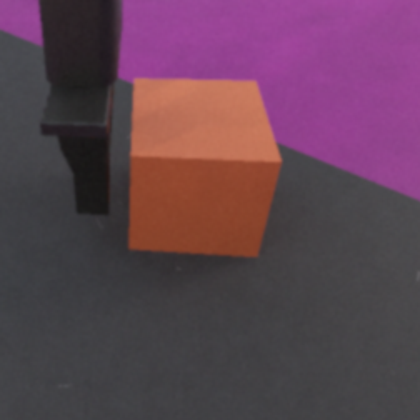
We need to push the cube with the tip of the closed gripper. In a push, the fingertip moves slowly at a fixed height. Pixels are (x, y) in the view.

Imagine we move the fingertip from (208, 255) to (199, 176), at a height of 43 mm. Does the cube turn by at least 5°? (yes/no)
no
